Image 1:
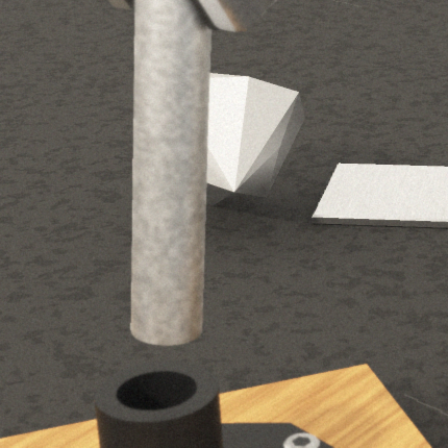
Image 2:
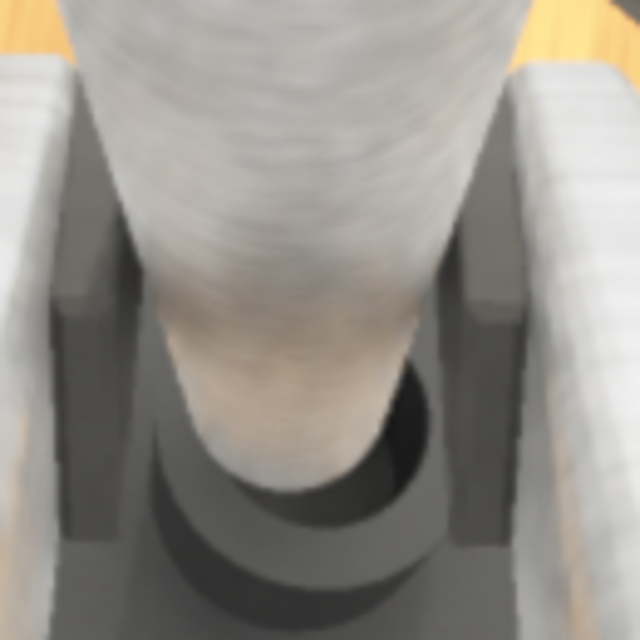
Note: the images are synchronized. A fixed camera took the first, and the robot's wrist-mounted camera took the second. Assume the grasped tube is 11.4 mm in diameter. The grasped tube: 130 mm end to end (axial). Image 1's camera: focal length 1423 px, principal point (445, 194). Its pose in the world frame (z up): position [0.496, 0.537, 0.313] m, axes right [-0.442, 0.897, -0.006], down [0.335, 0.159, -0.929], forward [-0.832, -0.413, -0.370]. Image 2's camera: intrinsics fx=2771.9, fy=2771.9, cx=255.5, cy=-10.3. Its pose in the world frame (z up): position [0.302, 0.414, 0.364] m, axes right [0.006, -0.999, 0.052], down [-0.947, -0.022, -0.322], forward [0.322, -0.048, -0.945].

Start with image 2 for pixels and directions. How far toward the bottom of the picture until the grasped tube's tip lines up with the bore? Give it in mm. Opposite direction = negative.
-0.3
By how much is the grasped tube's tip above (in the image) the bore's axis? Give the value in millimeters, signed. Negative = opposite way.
-0.3
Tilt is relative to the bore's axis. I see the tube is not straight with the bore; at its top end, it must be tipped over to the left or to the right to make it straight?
It must be tipped to the right.
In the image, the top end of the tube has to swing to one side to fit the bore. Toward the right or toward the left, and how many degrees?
Toward the right, 3.5°
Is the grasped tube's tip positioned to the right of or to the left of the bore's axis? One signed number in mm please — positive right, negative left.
-2.9
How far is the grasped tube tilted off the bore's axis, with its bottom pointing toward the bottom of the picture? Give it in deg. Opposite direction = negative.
-4.5
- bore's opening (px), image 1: (156, 390)
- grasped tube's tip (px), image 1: (166, 330)
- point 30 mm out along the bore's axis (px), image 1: (141, 224)
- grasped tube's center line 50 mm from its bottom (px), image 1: (173, 29)
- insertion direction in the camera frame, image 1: [0.01, 0.93, 0.37]
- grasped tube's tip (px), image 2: (287, 388)
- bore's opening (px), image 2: (322, 419)
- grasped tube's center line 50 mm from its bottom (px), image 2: (289, 253)
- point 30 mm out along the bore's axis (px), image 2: (367, 316)
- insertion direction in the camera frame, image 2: [-0.05, 0.32, 0.95]
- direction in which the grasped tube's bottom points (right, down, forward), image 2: [0.01, 0.25, 0.97]
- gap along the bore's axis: 11.7 mm
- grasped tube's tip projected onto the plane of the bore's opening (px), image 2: (275, 424)
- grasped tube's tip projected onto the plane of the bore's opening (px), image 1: (172, 393)
